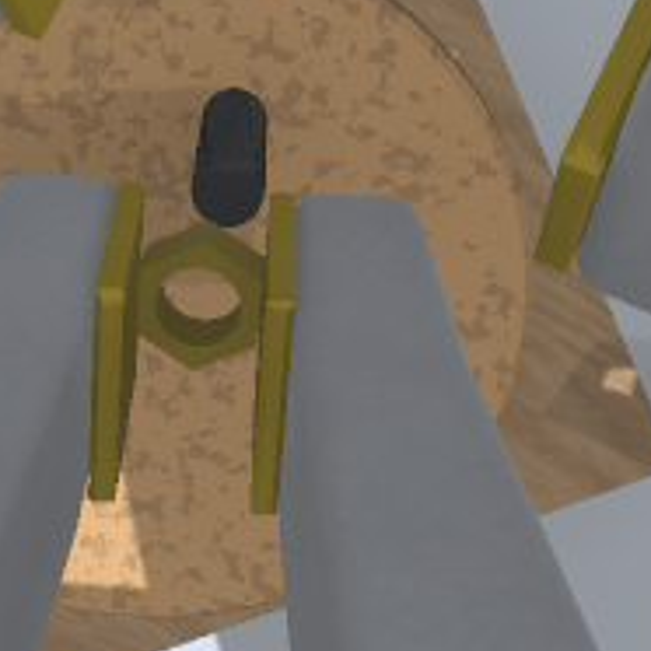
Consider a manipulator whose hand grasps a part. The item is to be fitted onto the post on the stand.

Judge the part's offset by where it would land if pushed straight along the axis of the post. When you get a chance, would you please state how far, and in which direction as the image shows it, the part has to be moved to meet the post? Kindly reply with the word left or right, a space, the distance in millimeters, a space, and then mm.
right 1.2 mm

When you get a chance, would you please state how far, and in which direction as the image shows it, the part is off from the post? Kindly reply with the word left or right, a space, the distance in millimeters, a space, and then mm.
left 1.2 mm

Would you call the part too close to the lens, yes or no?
No

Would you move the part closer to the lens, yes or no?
Yes

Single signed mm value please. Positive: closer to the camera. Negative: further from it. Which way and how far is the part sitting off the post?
-6.9
